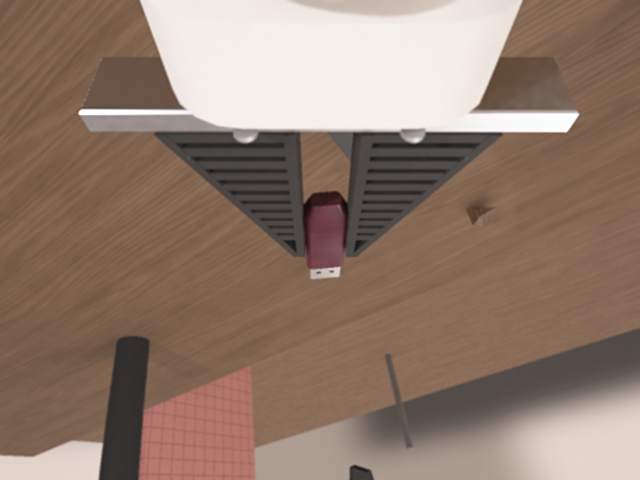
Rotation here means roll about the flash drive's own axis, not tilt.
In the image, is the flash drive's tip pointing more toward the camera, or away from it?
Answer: Away

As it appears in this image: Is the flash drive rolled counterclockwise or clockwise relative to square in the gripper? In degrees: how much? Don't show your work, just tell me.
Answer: Counterclockwise, 5.7 degrees
